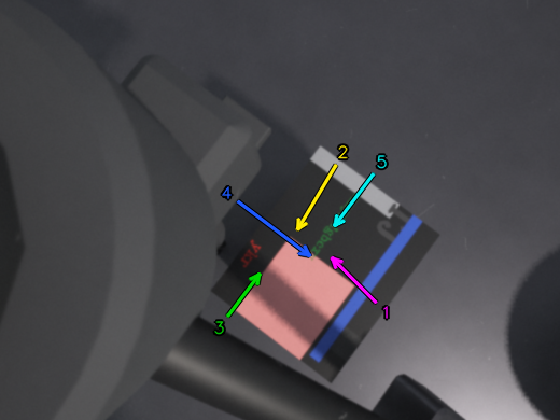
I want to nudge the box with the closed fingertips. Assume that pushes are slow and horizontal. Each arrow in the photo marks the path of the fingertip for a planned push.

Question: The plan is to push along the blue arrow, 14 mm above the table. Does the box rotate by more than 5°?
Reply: No
